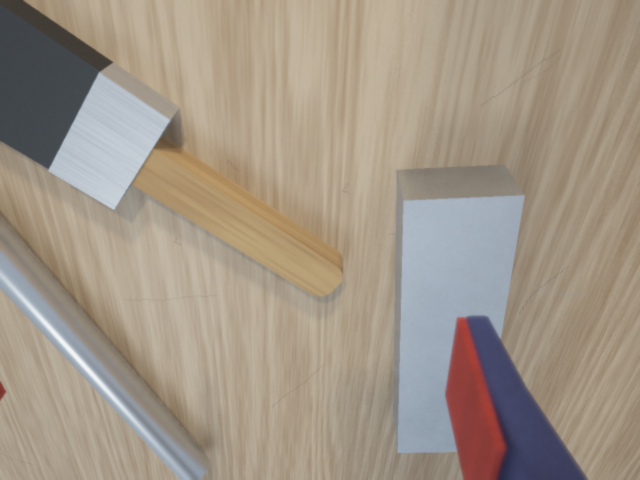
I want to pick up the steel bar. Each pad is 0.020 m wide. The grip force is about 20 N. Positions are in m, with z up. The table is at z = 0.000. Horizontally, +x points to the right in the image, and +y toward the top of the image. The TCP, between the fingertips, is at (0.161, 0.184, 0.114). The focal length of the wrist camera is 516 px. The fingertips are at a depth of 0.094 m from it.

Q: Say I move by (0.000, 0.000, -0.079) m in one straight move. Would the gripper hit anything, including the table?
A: No
